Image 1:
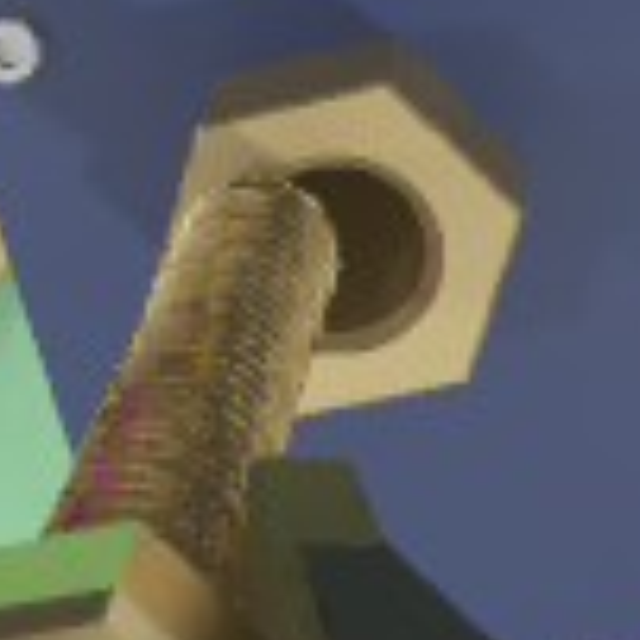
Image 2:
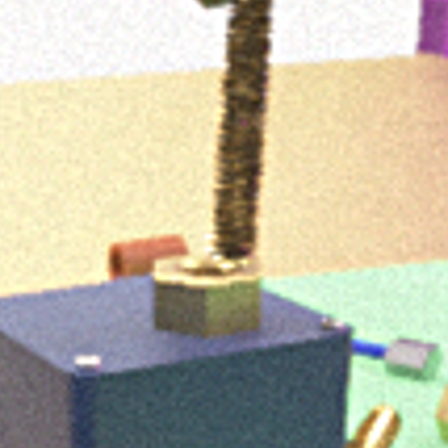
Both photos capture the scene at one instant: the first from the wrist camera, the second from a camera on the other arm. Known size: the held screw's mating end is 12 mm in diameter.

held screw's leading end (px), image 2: [232, 258]
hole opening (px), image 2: [208, 267]
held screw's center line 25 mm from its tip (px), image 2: [240, 142]
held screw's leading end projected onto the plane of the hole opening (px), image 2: [231, 267]
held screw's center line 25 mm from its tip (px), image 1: [210, 381]
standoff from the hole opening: 1.9 mm
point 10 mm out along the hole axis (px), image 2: [209, 222]
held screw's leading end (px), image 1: [260, 248]
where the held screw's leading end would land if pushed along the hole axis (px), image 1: [263, 239]
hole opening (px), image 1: [334, 255]
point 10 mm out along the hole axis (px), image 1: [325, 305]
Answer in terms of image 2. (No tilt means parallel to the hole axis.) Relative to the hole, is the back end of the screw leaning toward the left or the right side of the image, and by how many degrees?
Toward the right side, 2.3 degrees
